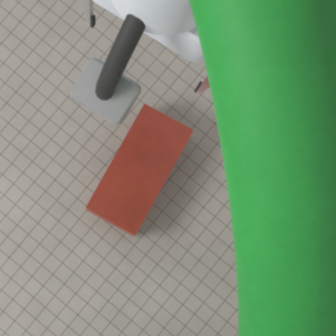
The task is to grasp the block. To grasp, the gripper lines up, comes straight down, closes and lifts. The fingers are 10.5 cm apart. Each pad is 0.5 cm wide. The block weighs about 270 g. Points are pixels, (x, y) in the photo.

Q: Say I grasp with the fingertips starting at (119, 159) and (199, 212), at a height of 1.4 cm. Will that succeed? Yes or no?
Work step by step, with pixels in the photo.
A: Way in: a finger hits the block at (119, 152).
Answer: No
